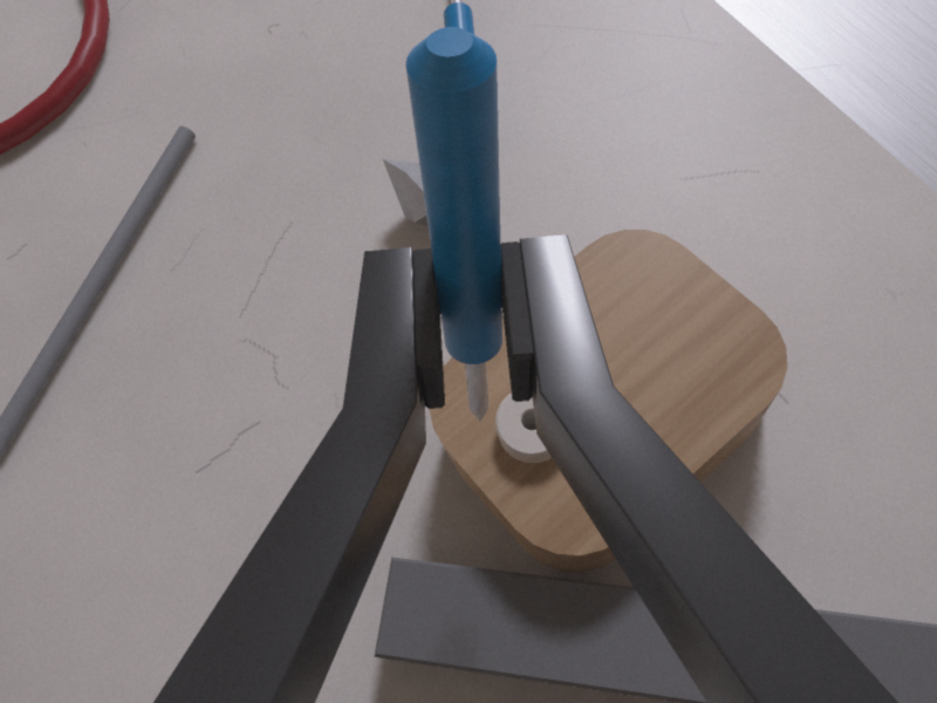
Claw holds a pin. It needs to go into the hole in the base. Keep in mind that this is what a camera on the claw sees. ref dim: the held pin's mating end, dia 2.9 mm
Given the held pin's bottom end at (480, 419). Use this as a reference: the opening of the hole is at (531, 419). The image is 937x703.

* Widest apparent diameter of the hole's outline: 21 px
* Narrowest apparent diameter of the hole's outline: 20 px
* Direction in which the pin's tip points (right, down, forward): [0.04, 0.53, 0.85]
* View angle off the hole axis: 19°
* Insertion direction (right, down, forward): [0.13, 0.40, 0.90]
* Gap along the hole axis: 10.4 mm
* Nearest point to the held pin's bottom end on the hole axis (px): (527, 398)
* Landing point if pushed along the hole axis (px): (487, 439)
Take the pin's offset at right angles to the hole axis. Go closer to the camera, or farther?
Farther.
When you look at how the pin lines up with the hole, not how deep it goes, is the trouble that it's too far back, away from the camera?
No
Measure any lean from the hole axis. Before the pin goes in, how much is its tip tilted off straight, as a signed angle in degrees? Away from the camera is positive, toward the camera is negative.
-6°
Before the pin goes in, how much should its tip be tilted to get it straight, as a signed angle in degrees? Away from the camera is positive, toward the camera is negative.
+6°
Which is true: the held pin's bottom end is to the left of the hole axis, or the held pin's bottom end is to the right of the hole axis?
Left
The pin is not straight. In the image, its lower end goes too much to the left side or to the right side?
left
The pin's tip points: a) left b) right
a
